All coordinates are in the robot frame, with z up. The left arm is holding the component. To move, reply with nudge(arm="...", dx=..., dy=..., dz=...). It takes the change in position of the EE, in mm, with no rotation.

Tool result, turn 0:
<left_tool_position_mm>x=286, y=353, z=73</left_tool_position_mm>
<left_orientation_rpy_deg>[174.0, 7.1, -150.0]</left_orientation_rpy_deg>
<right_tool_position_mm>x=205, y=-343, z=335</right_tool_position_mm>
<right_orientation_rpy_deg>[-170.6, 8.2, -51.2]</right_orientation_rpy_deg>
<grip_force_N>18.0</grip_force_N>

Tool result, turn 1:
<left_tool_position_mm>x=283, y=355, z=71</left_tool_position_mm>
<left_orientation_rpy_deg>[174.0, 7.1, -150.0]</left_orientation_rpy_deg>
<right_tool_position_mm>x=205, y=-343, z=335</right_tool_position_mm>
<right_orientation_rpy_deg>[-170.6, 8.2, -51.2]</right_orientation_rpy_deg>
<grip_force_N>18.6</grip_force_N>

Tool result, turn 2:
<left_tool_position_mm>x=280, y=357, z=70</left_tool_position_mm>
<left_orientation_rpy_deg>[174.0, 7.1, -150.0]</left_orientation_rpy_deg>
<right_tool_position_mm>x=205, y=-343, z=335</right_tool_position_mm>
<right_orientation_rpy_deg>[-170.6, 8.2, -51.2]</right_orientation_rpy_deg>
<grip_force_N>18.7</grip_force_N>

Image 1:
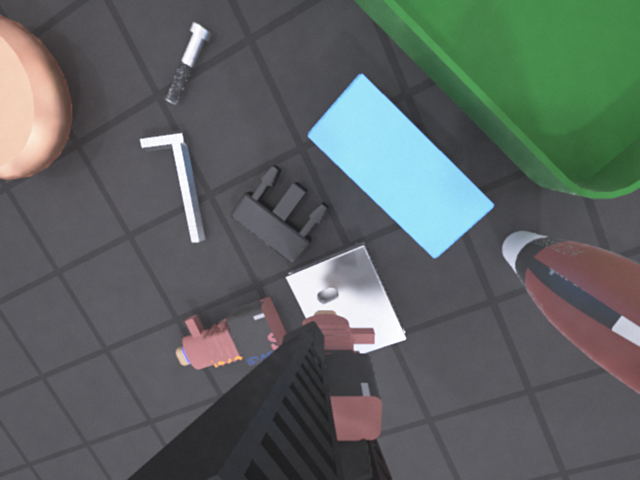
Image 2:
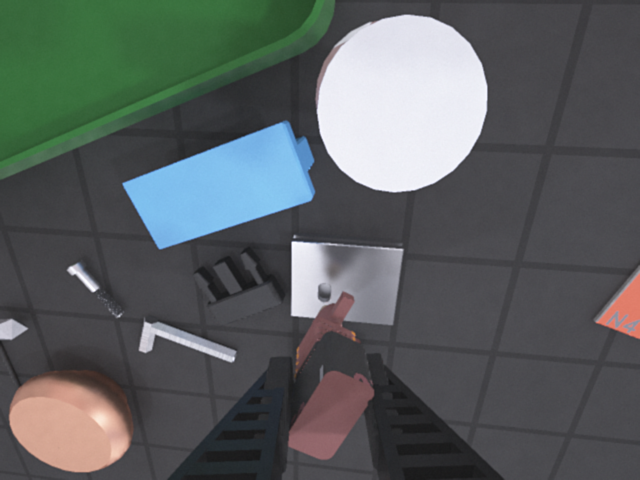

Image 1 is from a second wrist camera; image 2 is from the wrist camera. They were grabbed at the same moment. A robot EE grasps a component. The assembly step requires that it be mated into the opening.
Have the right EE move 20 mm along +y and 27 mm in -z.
nudge(arm="right", dx=0, dy=20, dz=-27)
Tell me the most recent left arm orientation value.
[174.0, 7.1, -150.0]
